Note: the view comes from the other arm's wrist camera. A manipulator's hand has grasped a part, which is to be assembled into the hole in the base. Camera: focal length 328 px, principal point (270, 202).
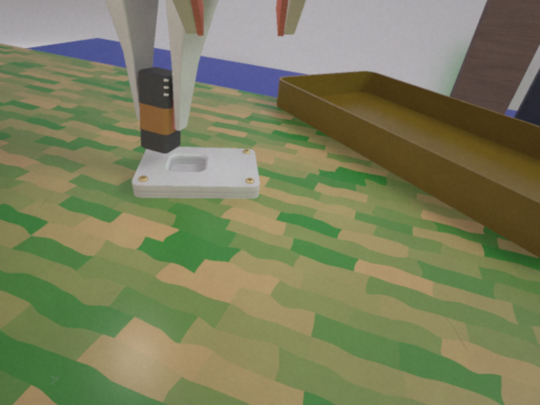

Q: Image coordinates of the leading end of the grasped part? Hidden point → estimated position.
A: (161, 146)

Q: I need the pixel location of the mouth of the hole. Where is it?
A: (187, 162)

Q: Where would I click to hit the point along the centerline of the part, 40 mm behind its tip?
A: (160, 72)

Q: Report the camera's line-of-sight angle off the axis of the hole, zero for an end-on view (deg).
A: 62°

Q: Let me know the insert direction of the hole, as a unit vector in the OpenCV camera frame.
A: [-0.09, 0.82, 0.56]

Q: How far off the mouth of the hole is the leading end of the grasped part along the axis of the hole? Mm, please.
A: 9.8 mm

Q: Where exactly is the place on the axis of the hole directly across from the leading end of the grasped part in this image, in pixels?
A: (186, 146)

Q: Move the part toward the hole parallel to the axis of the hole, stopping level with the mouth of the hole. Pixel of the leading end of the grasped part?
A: (162, 162)

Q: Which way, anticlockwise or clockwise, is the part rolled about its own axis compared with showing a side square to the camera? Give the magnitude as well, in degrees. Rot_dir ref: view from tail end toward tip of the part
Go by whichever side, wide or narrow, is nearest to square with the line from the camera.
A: Clockwise, 31°

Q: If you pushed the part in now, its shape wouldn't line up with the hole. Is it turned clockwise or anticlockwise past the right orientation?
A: It's turned clockwise past it.

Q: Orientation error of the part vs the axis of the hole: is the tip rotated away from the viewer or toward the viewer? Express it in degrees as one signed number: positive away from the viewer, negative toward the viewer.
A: -2

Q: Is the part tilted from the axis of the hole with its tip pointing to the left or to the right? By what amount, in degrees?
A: Left, 5°
